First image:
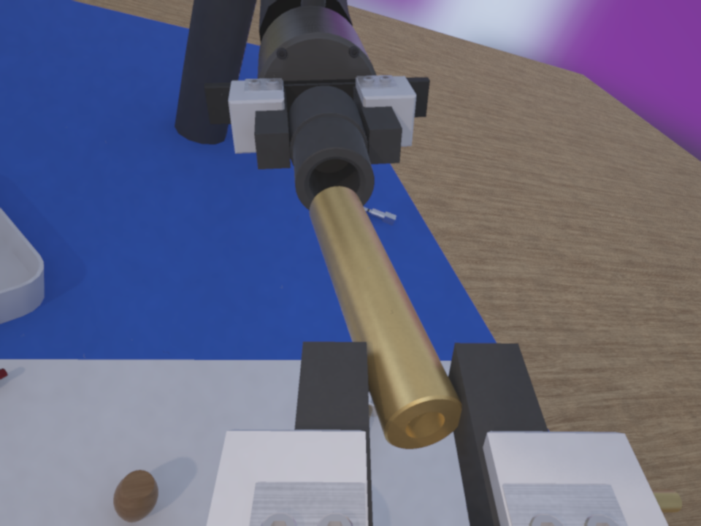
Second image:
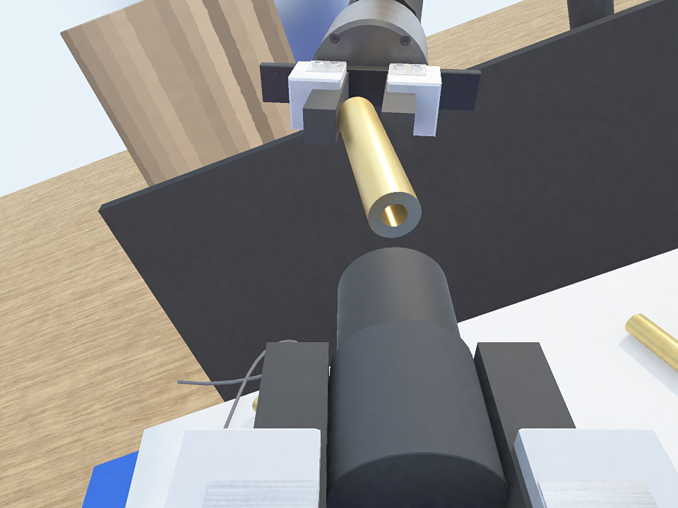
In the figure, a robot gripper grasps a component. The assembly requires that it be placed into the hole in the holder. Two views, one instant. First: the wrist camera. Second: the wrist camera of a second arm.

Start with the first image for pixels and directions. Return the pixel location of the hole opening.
[335, 184]
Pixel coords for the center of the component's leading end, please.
[335, 209]
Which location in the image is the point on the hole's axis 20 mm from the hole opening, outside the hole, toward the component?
[340, 213]
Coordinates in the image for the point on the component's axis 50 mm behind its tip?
[378, 314]
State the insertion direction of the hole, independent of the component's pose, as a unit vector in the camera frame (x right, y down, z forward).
[-0.11, -0.61, 0.78]
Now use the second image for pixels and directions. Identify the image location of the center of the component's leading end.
[394, 215]
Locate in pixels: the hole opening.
[392, 290]
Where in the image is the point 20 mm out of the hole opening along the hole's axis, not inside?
[387, 247]
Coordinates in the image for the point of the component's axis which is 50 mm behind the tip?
[368, 147]
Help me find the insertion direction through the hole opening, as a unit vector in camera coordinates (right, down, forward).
[-0.01, 0.60, -0.80]
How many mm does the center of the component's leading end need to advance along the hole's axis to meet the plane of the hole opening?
28 mm
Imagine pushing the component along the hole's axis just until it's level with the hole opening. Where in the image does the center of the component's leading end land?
[402, 271]
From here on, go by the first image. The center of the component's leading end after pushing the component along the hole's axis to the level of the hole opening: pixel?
[328, 168]
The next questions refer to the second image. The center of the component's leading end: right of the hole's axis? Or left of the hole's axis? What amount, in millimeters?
Right, 4 mm
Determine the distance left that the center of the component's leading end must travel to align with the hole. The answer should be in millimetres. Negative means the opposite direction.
4
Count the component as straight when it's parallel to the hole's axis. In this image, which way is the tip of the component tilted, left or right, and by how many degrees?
Right, 7.3 degrees
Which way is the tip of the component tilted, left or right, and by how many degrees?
Right, 7.3 degrees
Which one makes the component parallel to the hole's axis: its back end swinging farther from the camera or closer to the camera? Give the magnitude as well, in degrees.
Farther, 1.3°
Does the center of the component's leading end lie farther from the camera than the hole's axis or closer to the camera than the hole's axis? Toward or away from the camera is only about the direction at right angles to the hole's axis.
Closer
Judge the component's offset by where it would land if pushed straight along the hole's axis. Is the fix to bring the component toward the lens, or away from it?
Away from the lens, 6 mm.
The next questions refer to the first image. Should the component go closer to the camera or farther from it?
Farther
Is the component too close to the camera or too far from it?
Too close
